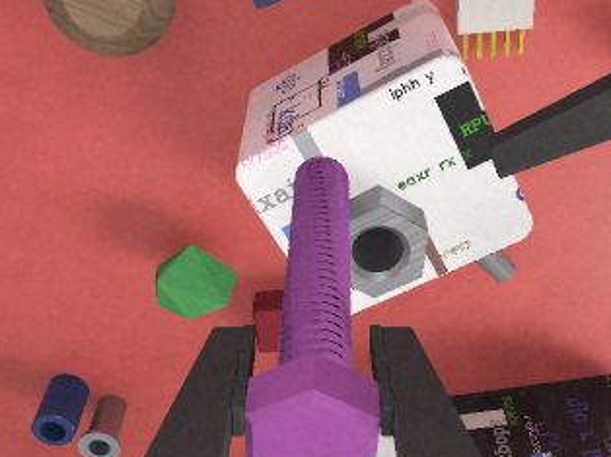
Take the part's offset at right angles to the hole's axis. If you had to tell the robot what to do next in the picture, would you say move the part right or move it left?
I'd say move it right.
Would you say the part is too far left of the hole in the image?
Yes
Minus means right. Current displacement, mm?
15.0 mm
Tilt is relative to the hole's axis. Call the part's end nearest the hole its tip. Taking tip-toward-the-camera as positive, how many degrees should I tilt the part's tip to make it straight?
-4 degrees
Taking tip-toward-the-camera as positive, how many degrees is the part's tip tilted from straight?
4 degrees
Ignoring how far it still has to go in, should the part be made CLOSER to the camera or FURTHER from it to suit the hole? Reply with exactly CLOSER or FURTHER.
FURTHER
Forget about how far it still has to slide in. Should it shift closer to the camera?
No
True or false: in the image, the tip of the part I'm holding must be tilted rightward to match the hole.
False
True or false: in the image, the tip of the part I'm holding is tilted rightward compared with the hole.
True
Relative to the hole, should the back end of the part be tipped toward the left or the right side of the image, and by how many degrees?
Toward the right side, 2 degrees
